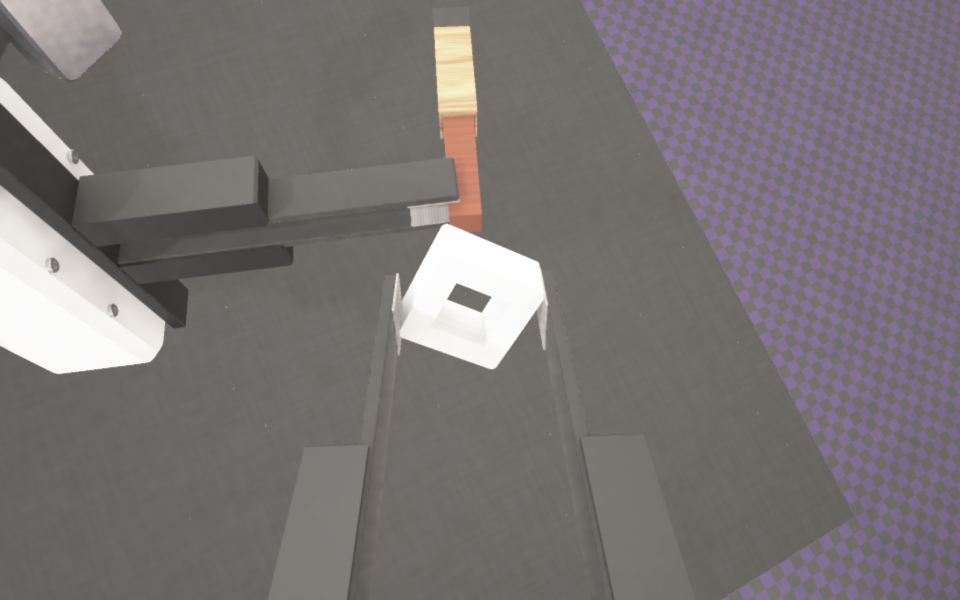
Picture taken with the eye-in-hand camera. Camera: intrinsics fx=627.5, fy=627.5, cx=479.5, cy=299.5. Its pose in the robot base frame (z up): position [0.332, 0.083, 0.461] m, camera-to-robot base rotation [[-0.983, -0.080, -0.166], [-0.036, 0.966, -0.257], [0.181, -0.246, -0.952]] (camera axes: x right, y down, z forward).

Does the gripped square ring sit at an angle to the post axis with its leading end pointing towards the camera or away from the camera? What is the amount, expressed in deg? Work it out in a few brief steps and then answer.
If it were straight, the gripped square ring would be seen about 63° from end-on
It's seen about 35° from end-on
Its back end leans 63 - 35 = 28° towards the camera, so its leading end points away from the camera
Final answer: away, 28 degrees

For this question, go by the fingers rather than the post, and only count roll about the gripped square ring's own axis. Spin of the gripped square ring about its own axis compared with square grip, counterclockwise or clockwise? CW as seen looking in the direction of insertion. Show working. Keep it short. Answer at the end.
Across its leading end, its midline runs from (421, 264) to (515, 301)
Square in the fingers, that would run from (417, 285) to (521, 281)
So it's rolled about 28° clockwise
Final answer: clockwise

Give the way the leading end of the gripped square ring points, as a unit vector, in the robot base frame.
[-0.05, -0.78, -0.62]

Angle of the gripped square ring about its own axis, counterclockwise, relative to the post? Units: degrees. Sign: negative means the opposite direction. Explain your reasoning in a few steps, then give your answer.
Across its leading end, its midline runs from (421, 264) to (515, 301)
Matched to the post, that would run from (417, 285) to (521, 281)
So it's rolled about 28° clockwise
Final answer: -28

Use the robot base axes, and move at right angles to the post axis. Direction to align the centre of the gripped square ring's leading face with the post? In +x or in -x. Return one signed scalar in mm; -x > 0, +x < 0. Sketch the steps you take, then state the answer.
Move right ≈ 0.1 mm, along [-0.98, -0.11, 0.18]
Move away from the camera ≈ 14.0 mm, along [-0.20, 0.18, -0.96]
x: 0.1 × -0.98 + 14.0 × -0.2 = -2.9 mm
Final answer: 2.9

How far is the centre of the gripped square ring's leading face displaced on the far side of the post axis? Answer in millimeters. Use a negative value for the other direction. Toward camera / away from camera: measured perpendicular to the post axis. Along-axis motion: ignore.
-14.0

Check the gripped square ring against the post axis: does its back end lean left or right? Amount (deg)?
left, 1 degree

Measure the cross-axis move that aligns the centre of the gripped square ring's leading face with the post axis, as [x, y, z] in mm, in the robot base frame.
[-3.0, 2.5, -13.5]

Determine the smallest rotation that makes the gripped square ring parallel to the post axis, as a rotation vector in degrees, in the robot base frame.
[-27, -3, 6]

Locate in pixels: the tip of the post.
(465, 223)

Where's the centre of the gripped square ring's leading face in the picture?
(469, 283)

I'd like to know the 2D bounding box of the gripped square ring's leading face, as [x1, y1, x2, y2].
[400, 222, 540, 336]

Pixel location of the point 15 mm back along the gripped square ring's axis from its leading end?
(470, 313)

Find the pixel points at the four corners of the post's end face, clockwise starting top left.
(448, 215), (481, 214), (481, 231), (450, 233)

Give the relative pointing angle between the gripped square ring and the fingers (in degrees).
0 degrees

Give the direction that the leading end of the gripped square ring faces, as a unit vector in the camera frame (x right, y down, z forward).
[-0.03, -0.60, 0.80]

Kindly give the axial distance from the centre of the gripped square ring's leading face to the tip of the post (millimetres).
30.5 mm

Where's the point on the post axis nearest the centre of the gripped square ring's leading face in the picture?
(471, 302)

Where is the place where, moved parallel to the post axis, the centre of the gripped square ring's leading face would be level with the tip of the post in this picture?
(463, 200)

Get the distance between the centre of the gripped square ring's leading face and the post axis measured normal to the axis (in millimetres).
14.0 mm
